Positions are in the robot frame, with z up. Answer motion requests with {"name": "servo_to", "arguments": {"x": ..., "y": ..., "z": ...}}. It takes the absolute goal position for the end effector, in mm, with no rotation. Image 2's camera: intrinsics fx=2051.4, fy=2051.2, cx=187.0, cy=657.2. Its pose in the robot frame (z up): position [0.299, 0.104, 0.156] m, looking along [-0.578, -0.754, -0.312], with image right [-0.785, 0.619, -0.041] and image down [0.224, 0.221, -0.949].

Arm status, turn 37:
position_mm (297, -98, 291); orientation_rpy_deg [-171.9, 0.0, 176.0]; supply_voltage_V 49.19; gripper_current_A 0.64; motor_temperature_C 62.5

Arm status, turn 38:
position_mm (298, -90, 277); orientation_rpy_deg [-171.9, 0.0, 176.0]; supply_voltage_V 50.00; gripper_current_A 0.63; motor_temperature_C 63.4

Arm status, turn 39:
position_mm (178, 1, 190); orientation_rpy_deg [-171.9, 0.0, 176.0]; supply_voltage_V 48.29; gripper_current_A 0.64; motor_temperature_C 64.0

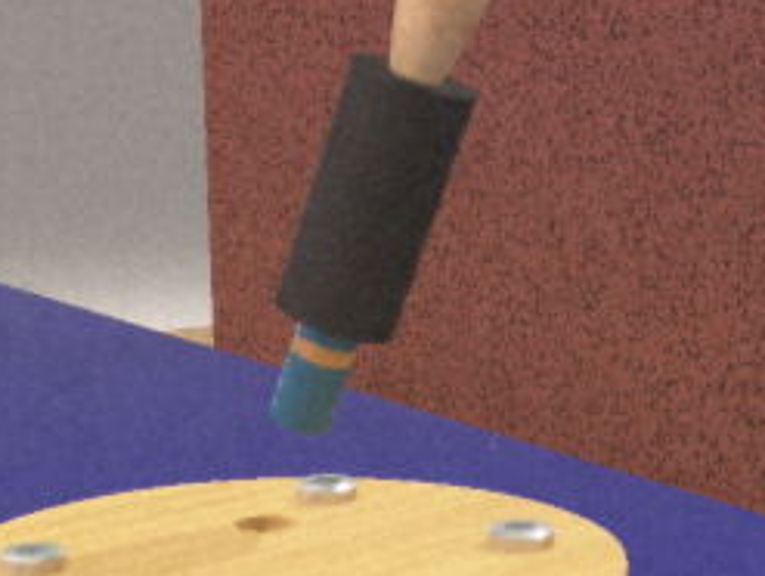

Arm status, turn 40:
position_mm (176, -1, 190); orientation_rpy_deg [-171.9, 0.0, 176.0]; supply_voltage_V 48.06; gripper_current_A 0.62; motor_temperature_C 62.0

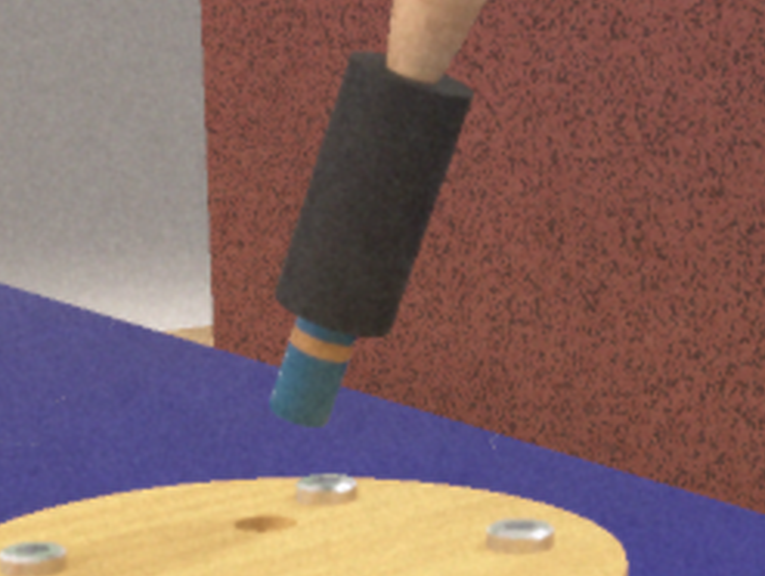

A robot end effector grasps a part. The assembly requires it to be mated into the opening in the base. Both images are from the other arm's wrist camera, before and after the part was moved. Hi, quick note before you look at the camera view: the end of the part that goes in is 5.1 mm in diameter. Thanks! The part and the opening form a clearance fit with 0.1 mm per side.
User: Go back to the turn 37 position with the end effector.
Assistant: {"name": "servo_to", "arguments": {"x": 297, "y": -98, "z": 291}}

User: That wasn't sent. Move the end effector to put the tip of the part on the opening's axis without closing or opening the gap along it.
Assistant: {"name": "servo_to", "arguments": {"x": 180, "y": -1, "z": 190}}

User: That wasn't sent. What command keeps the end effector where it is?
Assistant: {"name": "servo_to", "arguments": {"x": 176, "y": -1, "z": 190}}
